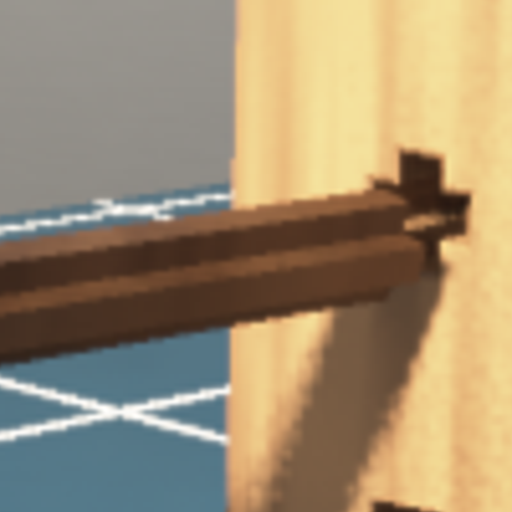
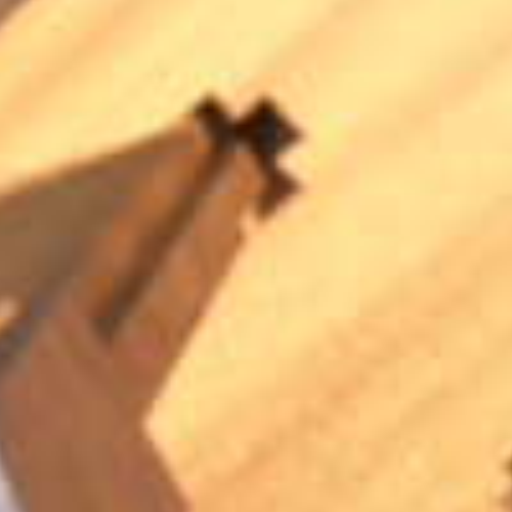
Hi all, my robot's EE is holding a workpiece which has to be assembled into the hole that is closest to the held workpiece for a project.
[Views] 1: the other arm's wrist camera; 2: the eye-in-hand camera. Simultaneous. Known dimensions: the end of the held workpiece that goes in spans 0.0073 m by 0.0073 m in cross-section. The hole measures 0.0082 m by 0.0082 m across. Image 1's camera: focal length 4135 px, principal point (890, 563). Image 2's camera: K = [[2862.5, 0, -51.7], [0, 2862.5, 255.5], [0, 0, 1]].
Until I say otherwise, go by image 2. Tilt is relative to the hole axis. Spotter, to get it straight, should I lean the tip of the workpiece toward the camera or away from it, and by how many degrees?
Toward the camera, 7.6°
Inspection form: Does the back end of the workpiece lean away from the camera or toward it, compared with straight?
The back end leans 7.6° toward the camera.
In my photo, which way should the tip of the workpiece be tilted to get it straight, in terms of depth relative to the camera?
Toward the camera
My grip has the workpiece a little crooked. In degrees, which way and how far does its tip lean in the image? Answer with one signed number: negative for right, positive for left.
-7.1°
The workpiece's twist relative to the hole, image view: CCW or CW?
CW
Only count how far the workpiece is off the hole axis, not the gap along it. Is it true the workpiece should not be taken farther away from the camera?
Yes
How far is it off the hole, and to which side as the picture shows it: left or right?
1.9 mm to the left
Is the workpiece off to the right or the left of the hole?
It's off to the left.
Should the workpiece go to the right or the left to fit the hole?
It should go to the right.
